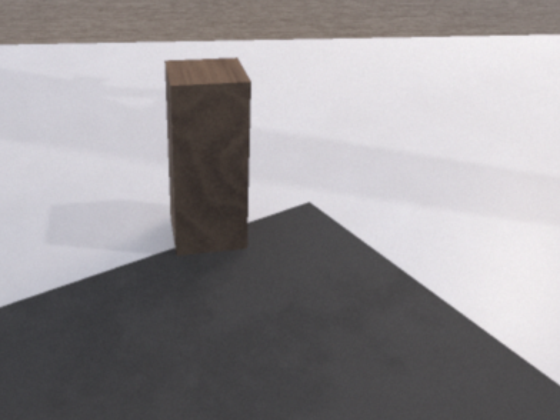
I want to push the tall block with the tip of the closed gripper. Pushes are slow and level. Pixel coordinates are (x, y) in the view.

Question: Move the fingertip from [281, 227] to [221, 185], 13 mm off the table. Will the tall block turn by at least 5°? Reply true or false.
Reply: true
